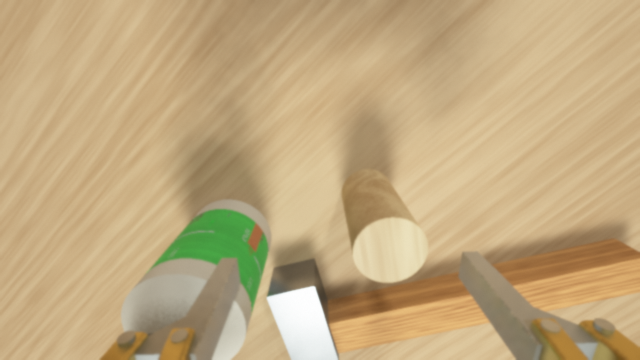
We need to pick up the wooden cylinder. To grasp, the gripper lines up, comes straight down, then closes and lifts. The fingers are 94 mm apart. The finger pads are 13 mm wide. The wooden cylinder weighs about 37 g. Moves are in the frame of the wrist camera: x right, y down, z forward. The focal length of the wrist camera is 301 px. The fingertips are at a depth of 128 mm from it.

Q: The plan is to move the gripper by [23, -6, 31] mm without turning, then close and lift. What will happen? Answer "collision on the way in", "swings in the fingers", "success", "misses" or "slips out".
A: success
